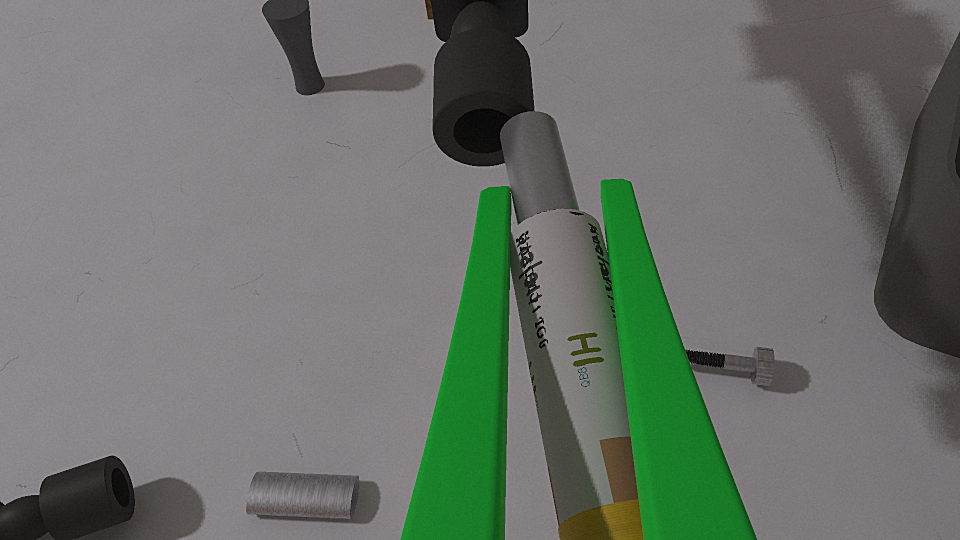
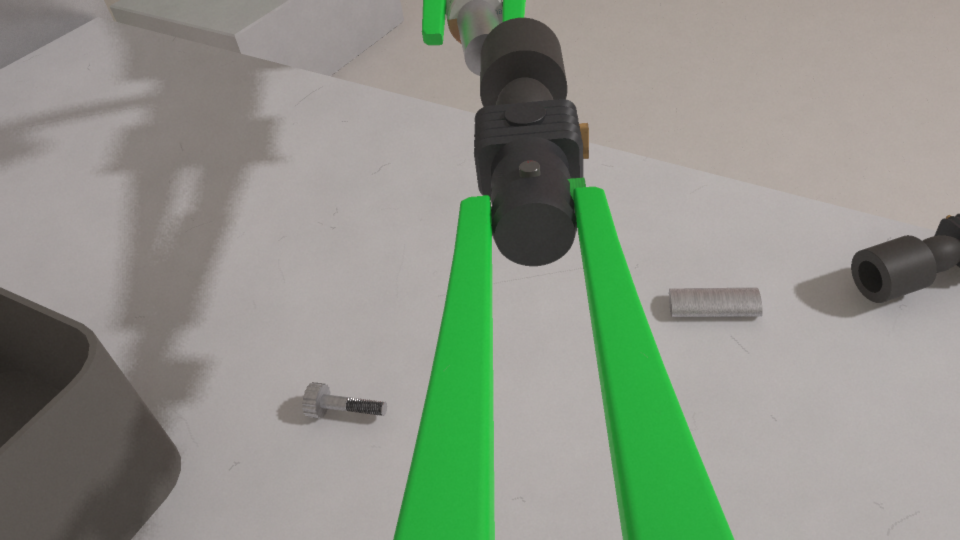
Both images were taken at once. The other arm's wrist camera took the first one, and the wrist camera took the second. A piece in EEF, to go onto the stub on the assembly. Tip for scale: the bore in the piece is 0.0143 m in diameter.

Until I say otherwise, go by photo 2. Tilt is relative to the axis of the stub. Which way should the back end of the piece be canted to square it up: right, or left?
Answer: It should be canted right.
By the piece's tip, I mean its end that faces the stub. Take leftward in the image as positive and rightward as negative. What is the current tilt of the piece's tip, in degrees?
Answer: -6°
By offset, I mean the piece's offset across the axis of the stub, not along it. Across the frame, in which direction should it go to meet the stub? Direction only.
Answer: left
